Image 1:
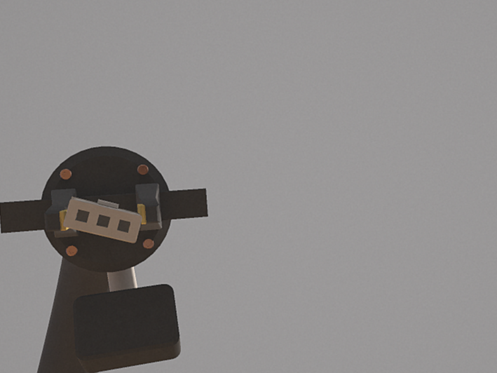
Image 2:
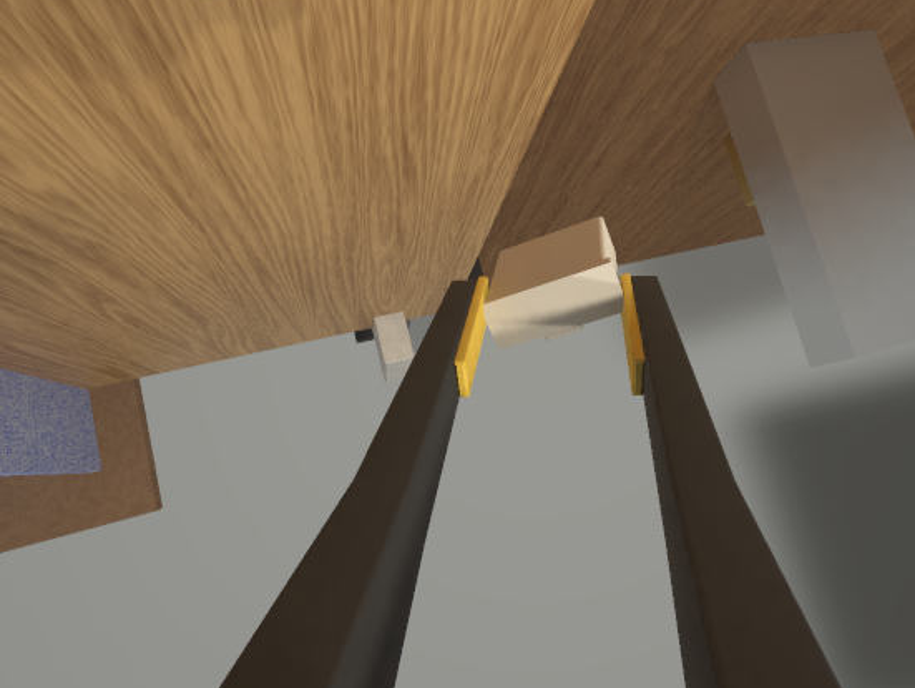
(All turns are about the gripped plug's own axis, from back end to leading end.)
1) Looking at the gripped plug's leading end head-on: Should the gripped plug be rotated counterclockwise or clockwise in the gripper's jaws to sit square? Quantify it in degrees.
Counterclockwise, 19°
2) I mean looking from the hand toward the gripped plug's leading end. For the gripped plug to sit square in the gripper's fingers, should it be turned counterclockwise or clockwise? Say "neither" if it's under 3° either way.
Clockwise
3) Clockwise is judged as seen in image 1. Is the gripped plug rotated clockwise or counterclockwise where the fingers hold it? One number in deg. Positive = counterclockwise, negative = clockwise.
-19
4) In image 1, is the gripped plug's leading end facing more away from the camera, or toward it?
Toward
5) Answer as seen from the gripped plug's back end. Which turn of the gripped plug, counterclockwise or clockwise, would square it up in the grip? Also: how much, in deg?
Clockwise, 19°
